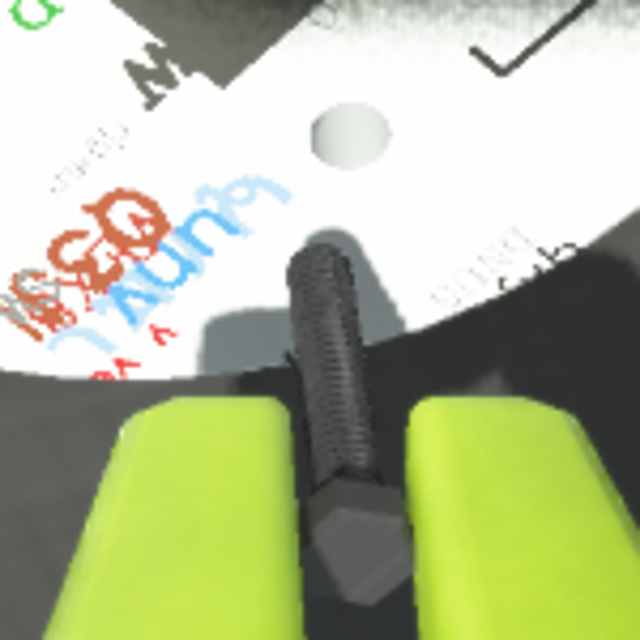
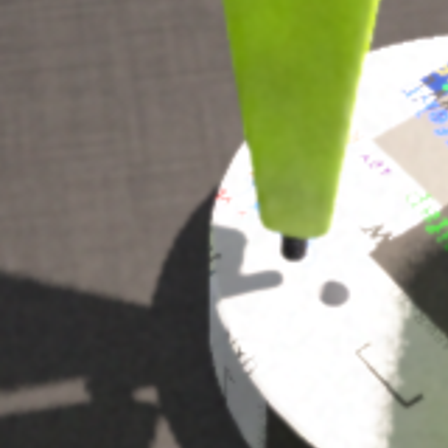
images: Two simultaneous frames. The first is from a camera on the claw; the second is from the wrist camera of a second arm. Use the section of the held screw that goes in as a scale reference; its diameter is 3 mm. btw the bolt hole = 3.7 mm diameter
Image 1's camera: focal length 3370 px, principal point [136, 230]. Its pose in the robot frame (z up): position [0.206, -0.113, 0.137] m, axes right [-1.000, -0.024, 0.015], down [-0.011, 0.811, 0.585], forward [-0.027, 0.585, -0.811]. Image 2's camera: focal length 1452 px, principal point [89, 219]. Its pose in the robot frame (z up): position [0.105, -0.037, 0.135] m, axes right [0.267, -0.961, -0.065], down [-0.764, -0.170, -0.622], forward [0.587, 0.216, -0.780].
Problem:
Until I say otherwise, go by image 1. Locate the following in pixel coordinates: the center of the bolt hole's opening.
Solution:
[350, 136]

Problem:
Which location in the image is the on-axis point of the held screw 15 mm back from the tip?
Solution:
[346, 485]

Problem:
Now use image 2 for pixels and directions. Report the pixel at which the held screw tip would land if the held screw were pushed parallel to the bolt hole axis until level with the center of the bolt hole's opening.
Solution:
[291, 274]

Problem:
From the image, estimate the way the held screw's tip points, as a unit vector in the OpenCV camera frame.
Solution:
[0.06, 0.61, 0.79]

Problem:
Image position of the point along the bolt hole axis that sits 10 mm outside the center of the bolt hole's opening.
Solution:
[339, 232]

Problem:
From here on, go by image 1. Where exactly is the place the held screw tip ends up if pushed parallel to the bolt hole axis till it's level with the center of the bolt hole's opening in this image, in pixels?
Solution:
[313, 218]

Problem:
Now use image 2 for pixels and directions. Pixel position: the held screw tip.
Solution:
[293, 252]

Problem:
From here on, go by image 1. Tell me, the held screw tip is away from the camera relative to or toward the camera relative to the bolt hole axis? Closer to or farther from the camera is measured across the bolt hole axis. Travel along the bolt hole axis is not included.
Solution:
away

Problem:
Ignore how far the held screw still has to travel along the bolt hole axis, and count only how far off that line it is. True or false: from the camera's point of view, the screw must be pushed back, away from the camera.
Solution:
False

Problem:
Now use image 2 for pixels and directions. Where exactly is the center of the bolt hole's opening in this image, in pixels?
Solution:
[333, 293]

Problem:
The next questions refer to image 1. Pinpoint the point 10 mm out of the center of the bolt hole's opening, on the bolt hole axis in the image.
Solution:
[366, 270]

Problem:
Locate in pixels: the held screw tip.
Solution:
[318, 268]

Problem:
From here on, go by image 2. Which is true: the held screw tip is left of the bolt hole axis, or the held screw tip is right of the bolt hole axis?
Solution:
left

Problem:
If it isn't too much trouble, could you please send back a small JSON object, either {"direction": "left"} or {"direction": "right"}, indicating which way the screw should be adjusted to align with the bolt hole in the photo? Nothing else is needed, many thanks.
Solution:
{"direction": "right"}

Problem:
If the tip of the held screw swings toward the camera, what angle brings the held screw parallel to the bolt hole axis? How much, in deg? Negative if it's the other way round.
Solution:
1
